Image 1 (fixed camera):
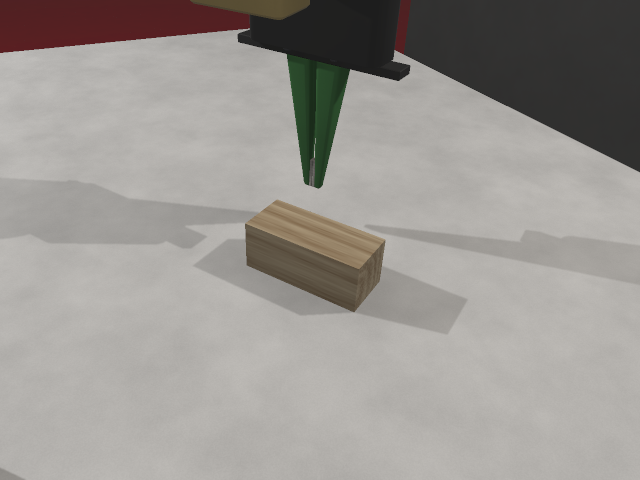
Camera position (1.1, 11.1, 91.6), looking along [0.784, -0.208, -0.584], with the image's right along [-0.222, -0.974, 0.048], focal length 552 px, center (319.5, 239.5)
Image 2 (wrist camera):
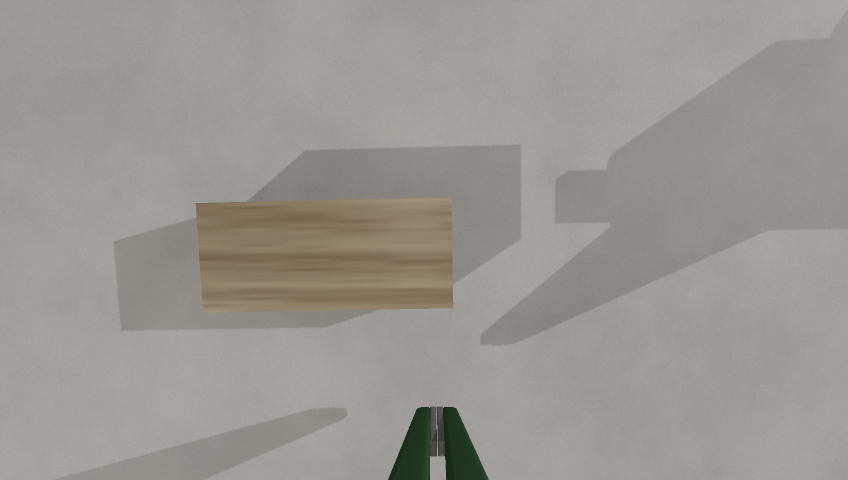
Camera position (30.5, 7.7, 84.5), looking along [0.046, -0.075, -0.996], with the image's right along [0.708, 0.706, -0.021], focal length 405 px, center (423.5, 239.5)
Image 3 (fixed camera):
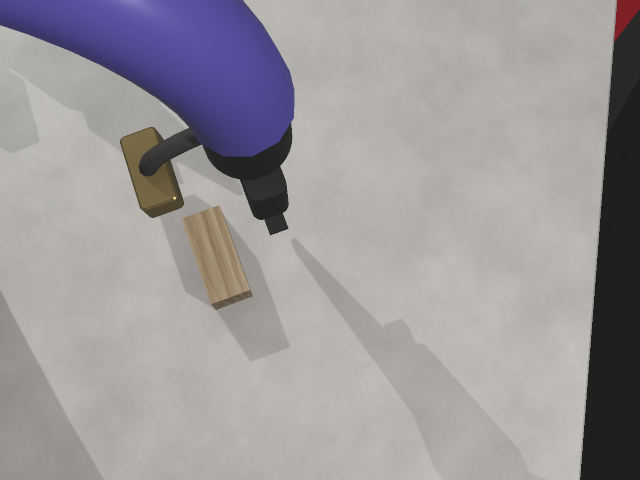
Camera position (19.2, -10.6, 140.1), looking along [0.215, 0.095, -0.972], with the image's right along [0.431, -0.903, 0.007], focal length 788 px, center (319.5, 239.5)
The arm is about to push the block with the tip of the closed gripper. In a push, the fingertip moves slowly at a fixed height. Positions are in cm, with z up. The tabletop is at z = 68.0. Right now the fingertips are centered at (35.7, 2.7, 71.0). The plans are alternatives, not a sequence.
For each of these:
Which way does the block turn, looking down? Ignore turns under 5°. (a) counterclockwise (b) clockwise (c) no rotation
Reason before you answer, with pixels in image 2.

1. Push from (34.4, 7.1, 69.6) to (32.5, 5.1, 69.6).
Center of mass: (337, 250)
Path: (494, 290) to (420, 291)
Looking along the push, its line passes 1.7 cm left of the center of mass.
Pushing on the left turns it clockwise.
Answer: b

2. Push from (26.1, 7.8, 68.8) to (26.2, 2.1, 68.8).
Center of mass: (337, 250)
Path: (350, 121) to (254, 228)
Looking along the push, its line passes 3.0 cm right of the center of mass.
Pushing on the right turns it counterclockwise.
Answer: a

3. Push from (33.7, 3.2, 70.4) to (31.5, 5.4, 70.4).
Center of mass: (337, 250)
Path: (407, 357) to (404, 270)
Looking along the push, its line passes 2.5 cm right of the center of mass.
Pushing on the right turns it counterclockwise.
Answer: a

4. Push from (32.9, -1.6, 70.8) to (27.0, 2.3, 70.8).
Center of mass: (337, 250)
Path: (294, 436) to (247, 244)
Looking along the push, its line passes 2.7 cm left of the center of mass.
Pushing on the left turns it clockwise.
Answer: b

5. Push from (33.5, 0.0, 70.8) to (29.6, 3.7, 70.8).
Center of mass: (337, 250)
Path: (336, 418) to (330, 267)
The line of the push goes through the center of mass.
That leaves almost no lever to turn it.
Answer: c
